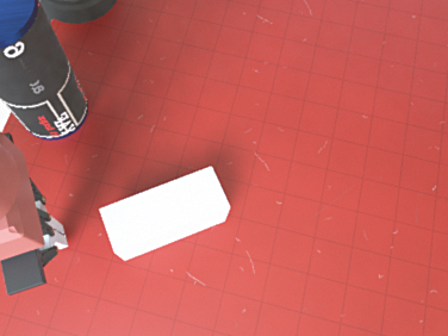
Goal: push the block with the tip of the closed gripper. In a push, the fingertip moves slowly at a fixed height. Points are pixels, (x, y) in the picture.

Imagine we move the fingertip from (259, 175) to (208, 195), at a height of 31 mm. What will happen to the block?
It slides along with almost no turn.
